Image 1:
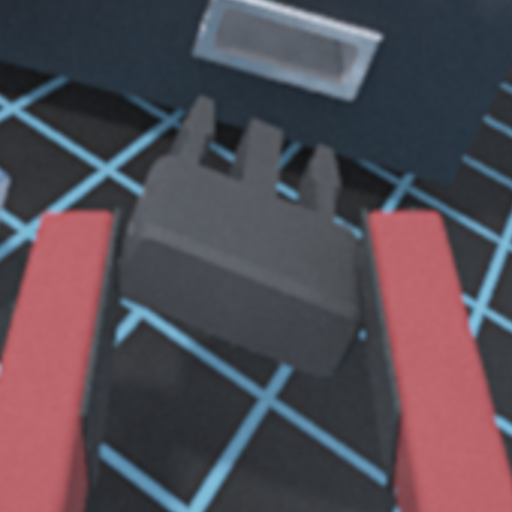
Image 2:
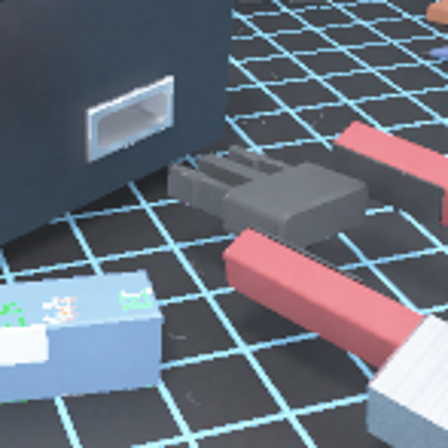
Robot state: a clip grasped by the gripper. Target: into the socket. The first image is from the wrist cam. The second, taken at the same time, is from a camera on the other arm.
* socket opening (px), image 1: [286, 47]
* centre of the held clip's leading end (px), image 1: [257, 143]
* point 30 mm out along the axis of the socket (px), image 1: [290, 152]
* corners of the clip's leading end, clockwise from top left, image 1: [200, 95], [333, 150], [313, 191], [181, 137]
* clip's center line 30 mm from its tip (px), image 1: [241, 269]
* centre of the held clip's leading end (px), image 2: [202, 170]
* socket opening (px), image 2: [133, 119]
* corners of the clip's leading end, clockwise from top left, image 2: [168, 165], [235, 144], [233, 174], [167, 196]
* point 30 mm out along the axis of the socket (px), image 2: [225, 159]
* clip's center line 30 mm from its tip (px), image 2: [301, 209]
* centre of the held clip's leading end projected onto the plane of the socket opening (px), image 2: [121, 133]
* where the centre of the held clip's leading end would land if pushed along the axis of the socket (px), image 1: [258, 51]
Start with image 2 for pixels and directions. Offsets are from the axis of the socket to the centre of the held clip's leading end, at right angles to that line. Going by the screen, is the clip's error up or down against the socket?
The error is down on the screen.
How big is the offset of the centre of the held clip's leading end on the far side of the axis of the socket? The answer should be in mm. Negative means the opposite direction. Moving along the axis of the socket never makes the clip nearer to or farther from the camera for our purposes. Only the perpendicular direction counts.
-2.2
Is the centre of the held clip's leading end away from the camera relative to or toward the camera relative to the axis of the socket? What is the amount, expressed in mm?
toward, 2.2 mm
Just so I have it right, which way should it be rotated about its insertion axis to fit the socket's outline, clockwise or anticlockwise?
Anticlockwise
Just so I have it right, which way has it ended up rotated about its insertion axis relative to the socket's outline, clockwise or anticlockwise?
Clockwise
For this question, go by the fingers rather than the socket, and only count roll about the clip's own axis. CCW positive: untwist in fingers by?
+22°
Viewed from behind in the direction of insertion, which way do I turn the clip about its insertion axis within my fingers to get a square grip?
Anticlockwise
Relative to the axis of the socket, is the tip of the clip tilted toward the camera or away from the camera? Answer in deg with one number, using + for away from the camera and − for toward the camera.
8
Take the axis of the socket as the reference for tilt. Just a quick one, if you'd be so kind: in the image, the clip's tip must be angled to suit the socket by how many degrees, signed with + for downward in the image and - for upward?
-2°
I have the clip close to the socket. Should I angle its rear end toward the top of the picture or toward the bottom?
Bottom
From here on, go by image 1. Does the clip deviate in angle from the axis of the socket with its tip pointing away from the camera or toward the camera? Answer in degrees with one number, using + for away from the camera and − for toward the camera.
7
